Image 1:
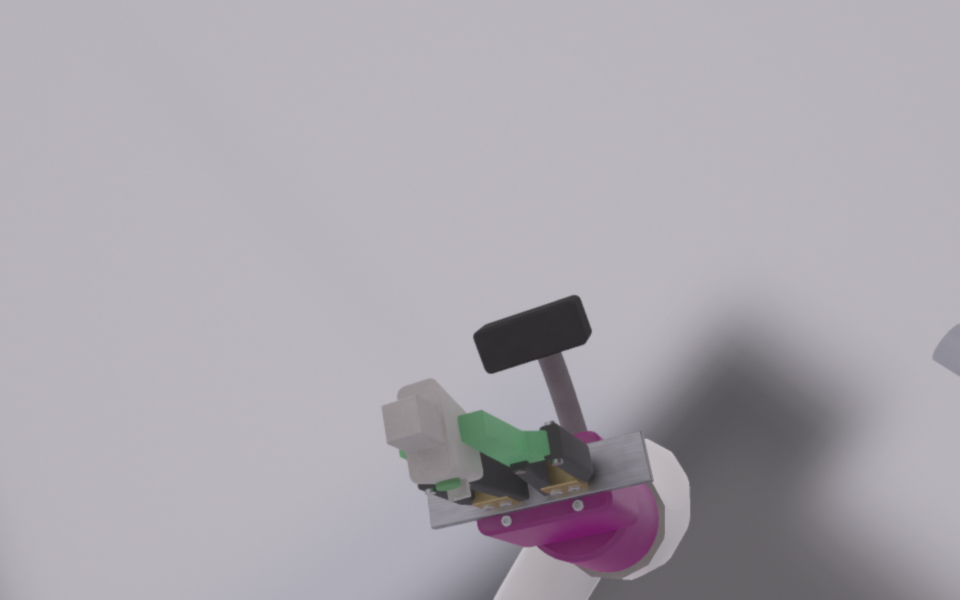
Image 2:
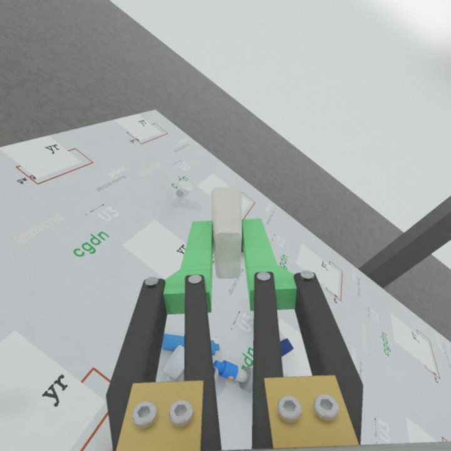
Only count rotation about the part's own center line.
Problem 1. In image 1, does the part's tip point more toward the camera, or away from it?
Toward
